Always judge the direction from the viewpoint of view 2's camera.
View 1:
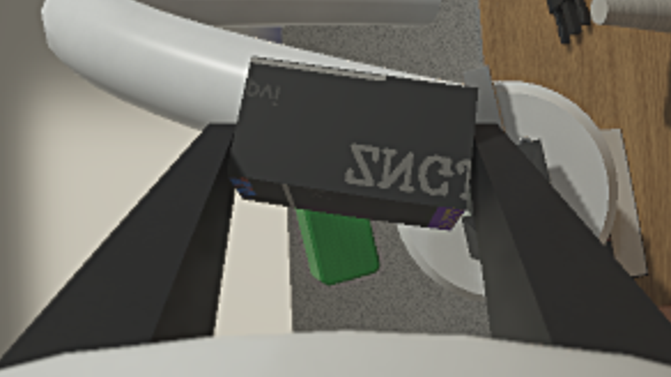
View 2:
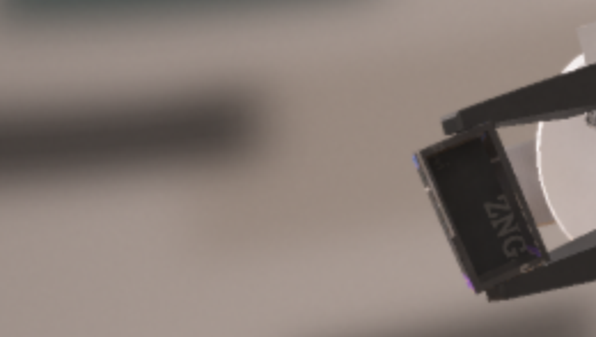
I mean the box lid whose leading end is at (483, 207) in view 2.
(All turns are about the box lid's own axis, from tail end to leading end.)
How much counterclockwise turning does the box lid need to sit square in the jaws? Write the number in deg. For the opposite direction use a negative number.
-9
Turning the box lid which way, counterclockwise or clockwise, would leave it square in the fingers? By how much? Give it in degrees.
clockwise, 9°
